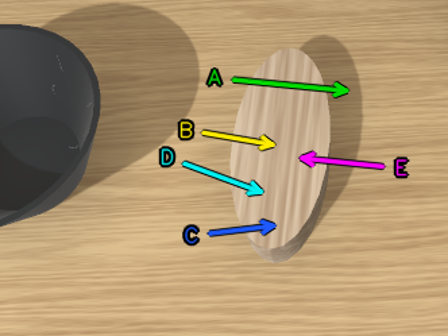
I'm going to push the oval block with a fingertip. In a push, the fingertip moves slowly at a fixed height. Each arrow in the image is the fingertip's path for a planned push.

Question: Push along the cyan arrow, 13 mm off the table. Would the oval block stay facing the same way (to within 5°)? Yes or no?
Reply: No
